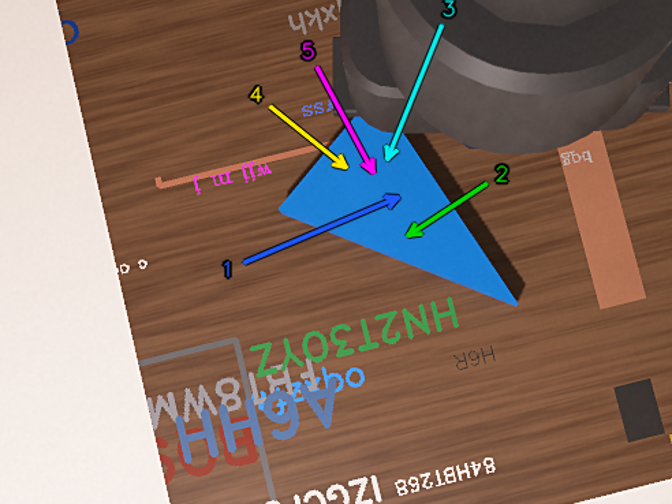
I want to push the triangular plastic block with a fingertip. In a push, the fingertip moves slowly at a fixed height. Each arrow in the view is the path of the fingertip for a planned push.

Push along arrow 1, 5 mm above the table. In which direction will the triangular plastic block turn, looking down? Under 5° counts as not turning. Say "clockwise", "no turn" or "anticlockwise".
clockwise
